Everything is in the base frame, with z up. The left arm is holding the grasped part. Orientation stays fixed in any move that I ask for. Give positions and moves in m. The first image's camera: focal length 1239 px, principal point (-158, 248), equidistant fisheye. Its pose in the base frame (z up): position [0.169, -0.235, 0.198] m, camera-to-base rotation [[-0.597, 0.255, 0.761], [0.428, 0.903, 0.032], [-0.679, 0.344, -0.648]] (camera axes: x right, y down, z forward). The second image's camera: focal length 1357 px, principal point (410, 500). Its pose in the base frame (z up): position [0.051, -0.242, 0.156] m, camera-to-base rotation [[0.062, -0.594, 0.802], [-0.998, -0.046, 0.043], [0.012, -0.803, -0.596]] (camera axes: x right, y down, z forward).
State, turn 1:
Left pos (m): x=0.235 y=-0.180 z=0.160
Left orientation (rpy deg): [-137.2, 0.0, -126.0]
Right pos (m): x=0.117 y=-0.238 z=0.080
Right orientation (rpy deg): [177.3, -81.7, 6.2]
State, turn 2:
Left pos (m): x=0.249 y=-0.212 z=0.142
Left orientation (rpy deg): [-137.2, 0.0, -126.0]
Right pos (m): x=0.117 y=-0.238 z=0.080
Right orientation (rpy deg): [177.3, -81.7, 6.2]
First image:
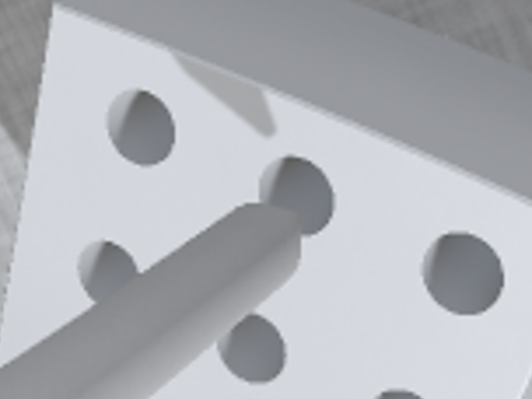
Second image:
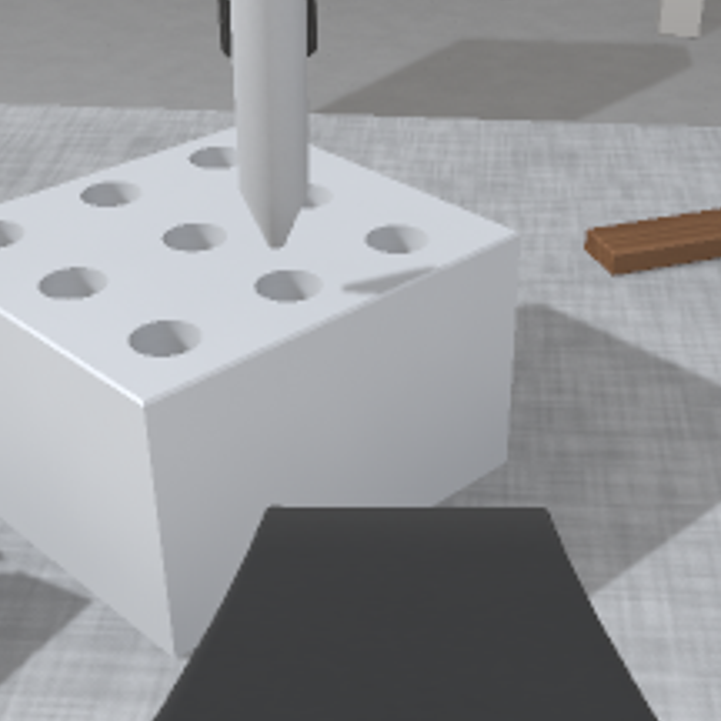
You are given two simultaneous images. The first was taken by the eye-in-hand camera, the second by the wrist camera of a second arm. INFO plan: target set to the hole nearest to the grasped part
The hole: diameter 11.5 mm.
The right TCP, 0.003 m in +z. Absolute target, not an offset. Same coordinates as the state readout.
x=0.117 y=-0.238 z=0.083

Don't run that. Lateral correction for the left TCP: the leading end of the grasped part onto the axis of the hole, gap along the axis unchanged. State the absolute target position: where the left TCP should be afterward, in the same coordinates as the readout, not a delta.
x=0.252 y=-0.213 z=0.142

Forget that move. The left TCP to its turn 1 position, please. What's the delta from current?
x=-0.014 y=0.032 z=0.018
